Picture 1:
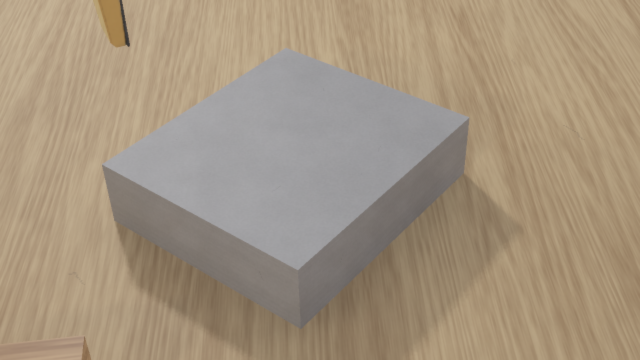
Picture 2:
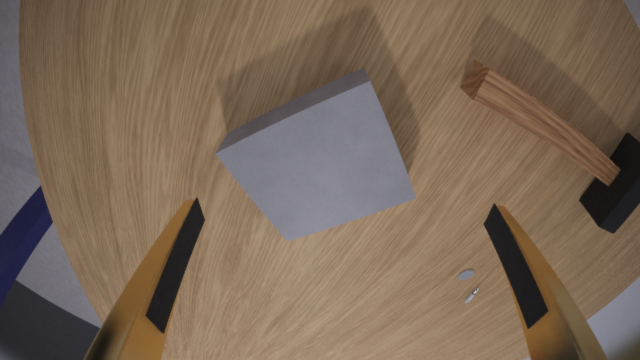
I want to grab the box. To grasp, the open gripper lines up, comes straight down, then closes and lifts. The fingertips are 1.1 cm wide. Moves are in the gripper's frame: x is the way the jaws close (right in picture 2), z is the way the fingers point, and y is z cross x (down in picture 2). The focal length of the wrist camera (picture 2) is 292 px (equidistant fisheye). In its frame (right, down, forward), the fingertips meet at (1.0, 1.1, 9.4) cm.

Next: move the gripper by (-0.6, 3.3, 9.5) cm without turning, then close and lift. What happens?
A finger hits the box on the way in.

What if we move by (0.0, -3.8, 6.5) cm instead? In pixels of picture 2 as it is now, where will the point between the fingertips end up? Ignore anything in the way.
(346, 49)

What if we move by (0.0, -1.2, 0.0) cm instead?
(355, 186)

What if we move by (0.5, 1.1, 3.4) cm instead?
(356, 178)

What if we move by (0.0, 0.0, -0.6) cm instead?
(352, 228)
